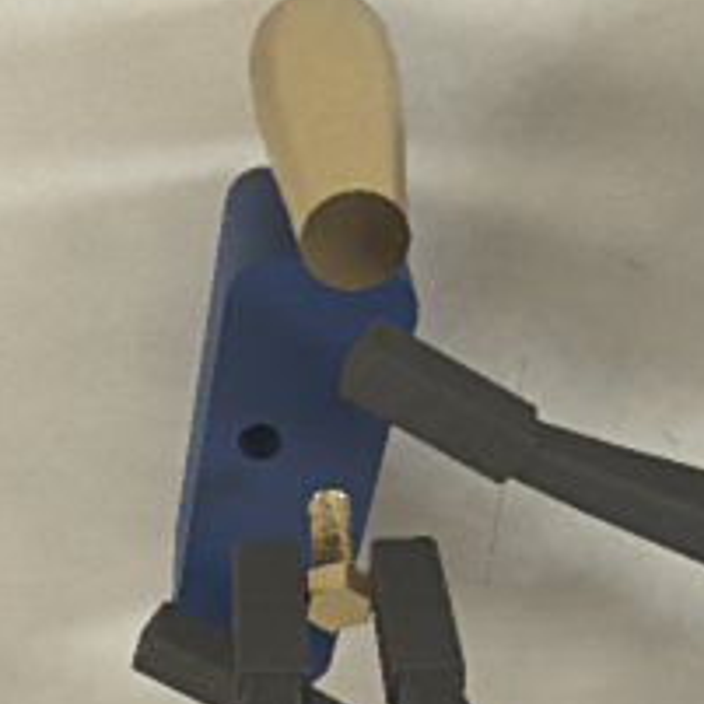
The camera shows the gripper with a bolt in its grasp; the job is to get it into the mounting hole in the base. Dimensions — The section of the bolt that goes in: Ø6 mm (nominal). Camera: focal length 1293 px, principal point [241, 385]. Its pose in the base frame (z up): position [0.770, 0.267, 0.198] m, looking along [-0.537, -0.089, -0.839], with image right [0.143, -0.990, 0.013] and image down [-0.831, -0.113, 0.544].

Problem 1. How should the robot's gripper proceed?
Swing the bolt's back end 5° to the near side, pivoting on its tip. Move the bolt 9.9 mm left and 5.2 mm to the near side. Then push it straight in.

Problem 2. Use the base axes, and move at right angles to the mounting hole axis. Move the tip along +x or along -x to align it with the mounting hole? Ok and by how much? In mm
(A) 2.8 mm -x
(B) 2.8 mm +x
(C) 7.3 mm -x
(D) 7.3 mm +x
B

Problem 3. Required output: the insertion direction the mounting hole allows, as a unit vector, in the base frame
[0.00, 0.00, -1.00]

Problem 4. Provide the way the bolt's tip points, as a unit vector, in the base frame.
[0.09, 0.01, -1.00]

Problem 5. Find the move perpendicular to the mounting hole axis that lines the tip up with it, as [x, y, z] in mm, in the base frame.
[2.8, 10.8, 0.0]

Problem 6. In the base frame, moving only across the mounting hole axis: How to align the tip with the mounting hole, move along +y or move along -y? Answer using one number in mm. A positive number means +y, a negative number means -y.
10.8

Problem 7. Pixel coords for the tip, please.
[329, 503]

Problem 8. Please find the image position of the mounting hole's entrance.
[260, 442]

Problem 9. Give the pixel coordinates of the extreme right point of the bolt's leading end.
[348, 502]

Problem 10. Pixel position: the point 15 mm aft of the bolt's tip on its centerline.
[335, 575]

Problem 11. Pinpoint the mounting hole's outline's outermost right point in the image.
[282, 440]

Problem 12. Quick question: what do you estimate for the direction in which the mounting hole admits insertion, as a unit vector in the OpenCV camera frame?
[-0.01, -0.54, 0.84]

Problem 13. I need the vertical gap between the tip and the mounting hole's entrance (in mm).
9.9

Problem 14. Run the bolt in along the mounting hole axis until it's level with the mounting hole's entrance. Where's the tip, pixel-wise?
[325, 464]

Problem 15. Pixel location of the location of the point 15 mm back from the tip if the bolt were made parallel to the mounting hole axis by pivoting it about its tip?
[336, 568]
